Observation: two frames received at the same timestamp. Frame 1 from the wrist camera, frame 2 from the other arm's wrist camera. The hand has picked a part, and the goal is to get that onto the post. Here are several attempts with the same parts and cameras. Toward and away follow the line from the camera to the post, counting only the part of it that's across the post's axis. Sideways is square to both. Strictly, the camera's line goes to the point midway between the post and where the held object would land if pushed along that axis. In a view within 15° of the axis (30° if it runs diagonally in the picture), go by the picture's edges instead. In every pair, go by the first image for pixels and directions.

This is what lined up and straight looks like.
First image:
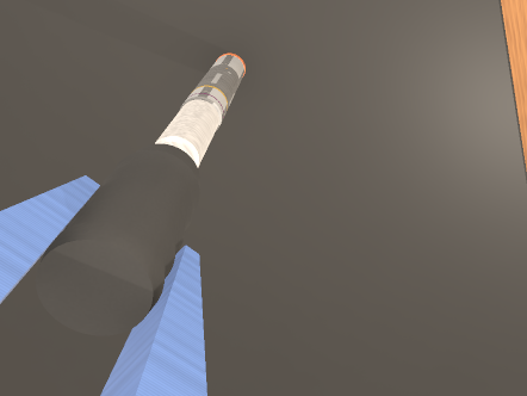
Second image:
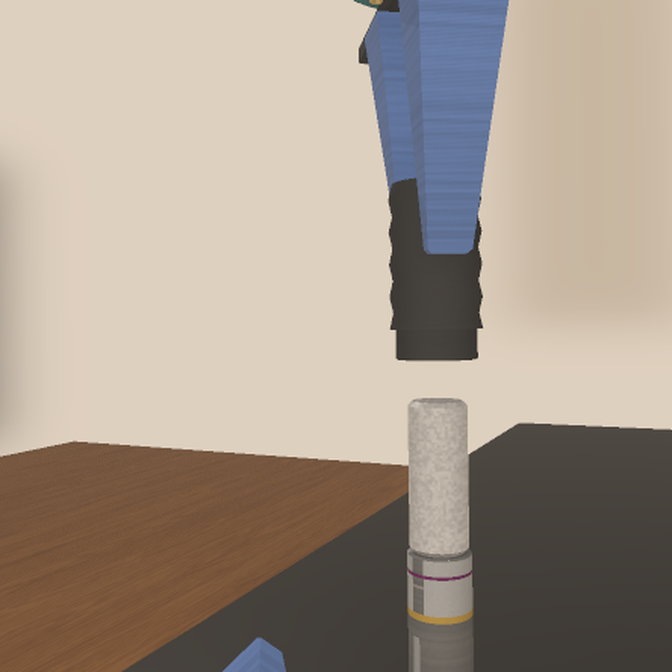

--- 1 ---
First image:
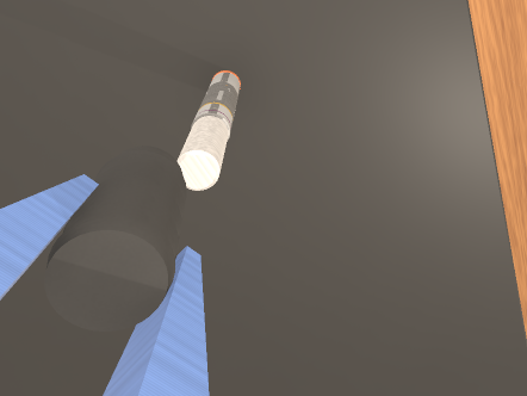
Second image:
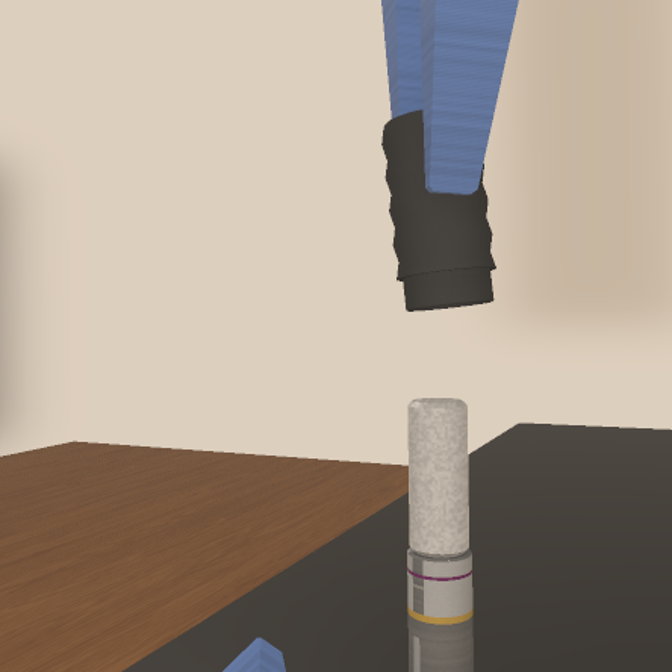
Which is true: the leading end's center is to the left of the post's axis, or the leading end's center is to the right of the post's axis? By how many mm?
15.1 mm left

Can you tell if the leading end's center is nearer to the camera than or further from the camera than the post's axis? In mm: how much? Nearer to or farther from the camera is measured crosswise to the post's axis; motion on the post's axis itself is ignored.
4.6 mm nearer

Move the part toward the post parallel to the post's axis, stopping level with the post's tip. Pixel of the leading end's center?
x=163, y=147

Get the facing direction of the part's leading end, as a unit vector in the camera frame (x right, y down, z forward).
[-0.17, -0.25, 0.95]

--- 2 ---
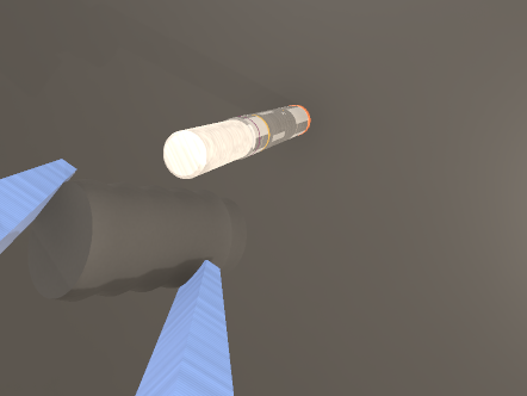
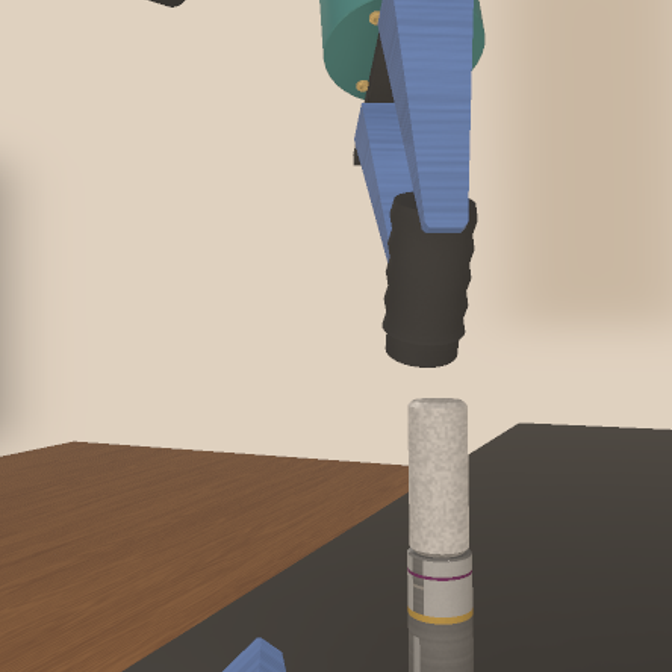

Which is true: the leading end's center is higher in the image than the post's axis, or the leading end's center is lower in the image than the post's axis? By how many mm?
28.7 mm lower

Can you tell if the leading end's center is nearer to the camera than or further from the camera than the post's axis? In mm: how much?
7.7 mm nearer

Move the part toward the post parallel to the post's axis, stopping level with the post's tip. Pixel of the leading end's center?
x=235, y=222

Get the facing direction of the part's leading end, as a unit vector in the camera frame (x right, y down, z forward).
[0.55, 0.23, 0.80]
